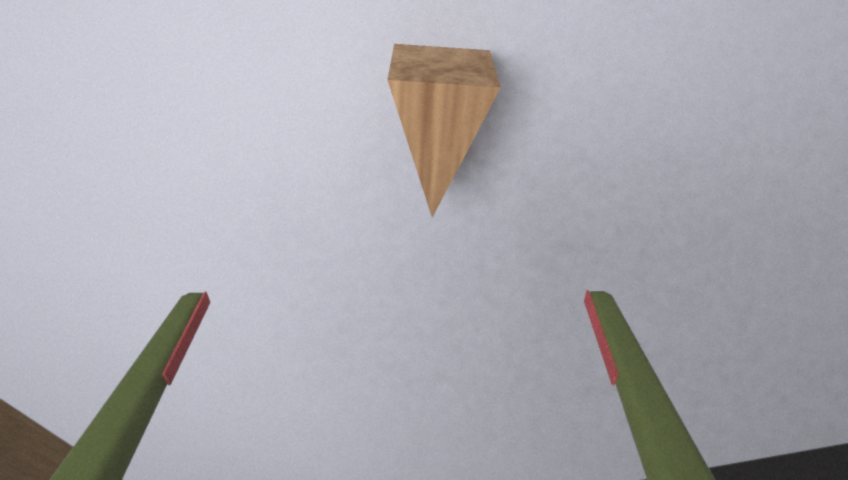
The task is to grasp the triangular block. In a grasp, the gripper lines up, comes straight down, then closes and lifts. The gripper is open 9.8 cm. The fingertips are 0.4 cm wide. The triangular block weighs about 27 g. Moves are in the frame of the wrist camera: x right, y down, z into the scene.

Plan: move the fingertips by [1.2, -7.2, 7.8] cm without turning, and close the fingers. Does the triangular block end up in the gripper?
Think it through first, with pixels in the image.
Open fingertips: [317, 103] and [554, 100]
Their height above the table: 0.9 cm
Way in: clear.
The fingers overlap it by 3.1 cm from their tips.
Width at the pads: 2.6 cm
Once gripped, the pads press on it about 20° from head-on.
Weight: about 27 g
Center of mass: [439, 111], 0.1 cm horizontally from the middle of where it's gripped
The pads can hold that.
Answer: Yes.

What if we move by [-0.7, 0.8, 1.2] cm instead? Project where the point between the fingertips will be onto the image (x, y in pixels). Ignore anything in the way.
[374, 321]

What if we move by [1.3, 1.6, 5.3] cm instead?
[440, 324]

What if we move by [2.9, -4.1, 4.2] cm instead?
[486, 164]

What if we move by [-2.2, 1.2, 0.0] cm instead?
[311, 340]

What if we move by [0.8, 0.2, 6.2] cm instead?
[426, 282]

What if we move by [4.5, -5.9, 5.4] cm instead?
[526, 118]

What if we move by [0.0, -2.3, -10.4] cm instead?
[292, 96]
